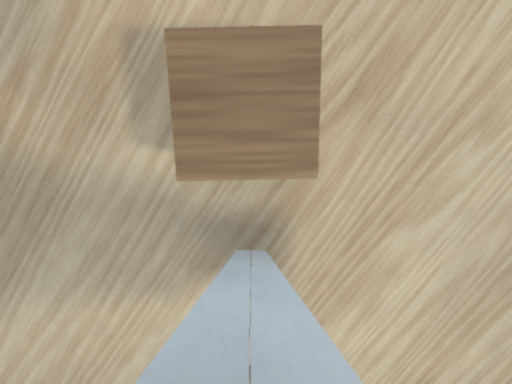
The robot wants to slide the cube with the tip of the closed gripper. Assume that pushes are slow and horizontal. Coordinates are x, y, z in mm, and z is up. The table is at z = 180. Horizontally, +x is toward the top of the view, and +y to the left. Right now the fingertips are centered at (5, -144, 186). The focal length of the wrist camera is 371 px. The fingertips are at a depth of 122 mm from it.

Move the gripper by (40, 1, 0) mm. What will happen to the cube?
It slides along with almost no turn.

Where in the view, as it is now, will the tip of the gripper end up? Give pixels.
(247, 140)

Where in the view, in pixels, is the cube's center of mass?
(246, 103)
